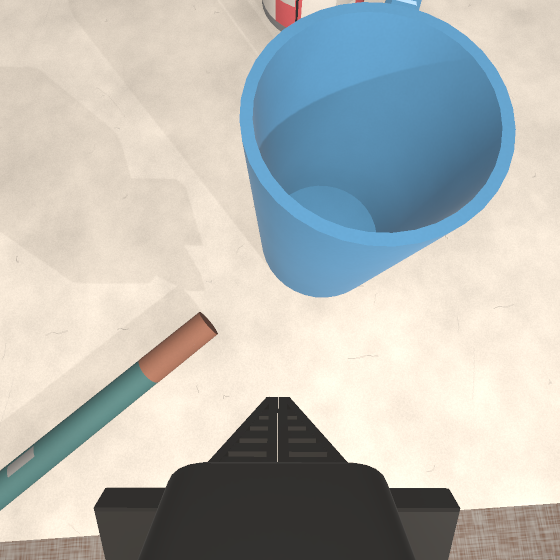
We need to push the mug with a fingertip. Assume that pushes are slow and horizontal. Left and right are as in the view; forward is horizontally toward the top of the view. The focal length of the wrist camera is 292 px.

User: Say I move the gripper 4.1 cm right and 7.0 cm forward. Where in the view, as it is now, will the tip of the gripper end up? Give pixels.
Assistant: (367, 243)

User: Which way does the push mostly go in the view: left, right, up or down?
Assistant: up

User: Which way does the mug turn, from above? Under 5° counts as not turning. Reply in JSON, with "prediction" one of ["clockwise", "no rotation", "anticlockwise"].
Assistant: {"prediction": "anticlockwise"}

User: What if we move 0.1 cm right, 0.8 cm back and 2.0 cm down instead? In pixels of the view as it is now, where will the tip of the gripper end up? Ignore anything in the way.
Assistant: (279, 410)

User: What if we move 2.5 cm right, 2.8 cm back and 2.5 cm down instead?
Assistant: (329, 452)

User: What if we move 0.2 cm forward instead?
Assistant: (278, 398)
